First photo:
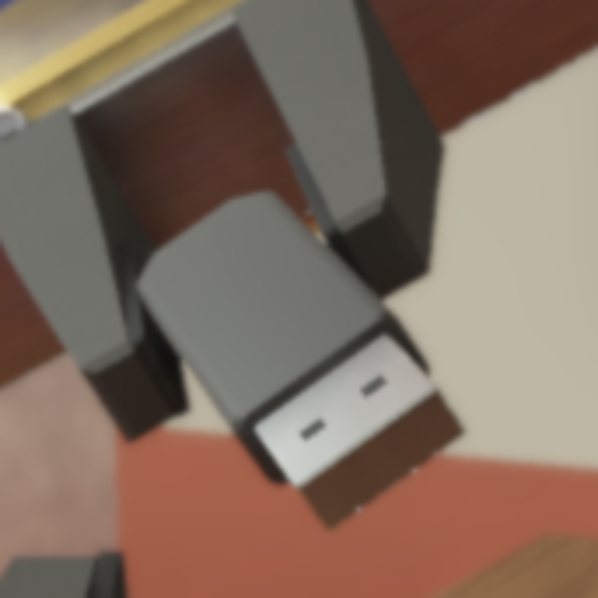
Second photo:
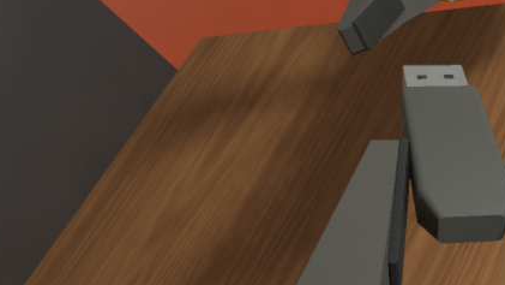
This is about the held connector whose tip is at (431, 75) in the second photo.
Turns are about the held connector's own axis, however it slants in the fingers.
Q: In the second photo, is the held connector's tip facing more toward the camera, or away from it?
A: Away
